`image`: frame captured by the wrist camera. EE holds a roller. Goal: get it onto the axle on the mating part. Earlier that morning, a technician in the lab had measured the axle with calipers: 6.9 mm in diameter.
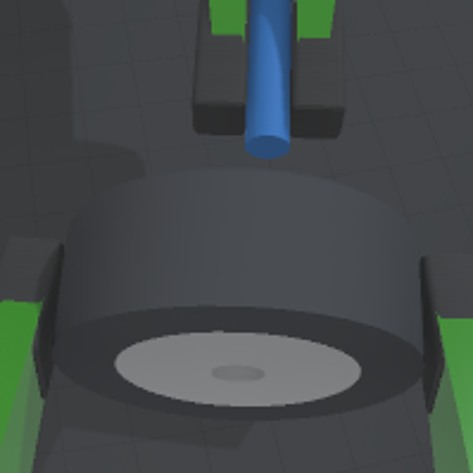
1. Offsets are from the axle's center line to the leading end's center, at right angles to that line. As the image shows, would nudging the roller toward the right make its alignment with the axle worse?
No
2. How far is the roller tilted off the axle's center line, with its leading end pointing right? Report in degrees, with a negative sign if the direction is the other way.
-0.1
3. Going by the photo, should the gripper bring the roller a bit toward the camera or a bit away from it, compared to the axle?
A bit away from the camera, 3 mm.
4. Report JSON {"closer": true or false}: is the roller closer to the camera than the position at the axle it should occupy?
{"closer": true}
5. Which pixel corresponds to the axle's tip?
x=267, y=147
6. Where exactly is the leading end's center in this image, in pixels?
x=242, y=251
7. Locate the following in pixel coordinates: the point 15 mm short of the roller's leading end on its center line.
x=238, y=352
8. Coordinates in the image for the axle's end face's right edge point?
x=289, y=147
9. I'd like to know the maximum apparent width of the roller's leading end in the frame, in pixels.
349 px
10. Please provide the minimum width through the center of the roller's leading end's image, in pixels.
149 px
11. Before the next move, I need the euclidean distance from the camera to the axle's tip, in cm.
14.6 cm
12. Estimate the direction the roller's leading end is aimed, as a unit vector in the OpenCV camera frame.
[0.02, -0.76, 0.65]
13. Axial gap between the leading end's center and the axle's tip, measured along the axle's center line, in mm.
19 mm
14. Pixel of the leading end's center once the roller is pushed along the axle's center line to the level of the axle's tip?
x=246, y=135
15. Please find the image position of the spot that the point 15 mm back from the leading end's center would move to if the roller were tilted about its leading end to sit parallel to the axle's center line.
x=238, y=352
